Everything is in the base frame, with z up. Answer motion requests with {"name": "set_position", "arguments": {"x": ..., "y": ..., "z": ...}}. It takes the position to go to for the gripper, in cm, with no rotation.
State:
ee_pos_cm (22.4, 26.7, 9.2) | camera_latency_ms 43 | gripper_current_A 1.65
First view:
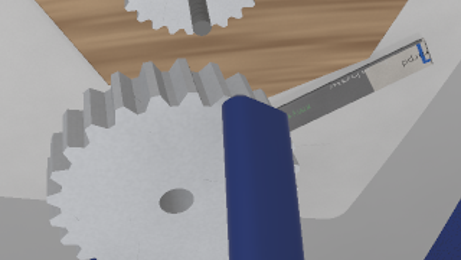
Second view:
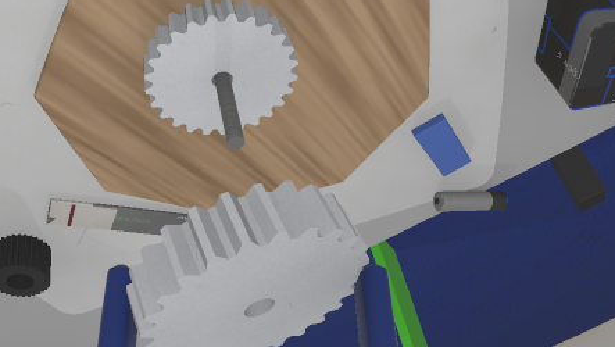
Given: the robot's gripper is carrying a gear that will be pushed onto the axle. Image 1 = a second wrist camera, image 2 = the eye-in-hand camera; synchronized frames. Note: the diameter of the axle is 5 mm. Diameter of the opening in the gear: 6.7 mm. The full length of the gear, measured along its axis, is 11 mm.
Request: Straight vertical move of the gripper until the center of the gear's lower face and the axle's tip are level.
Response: {"name": "set_position", "arguments": {"x": 22.4, "y": 26.7, "z": 4.6}}
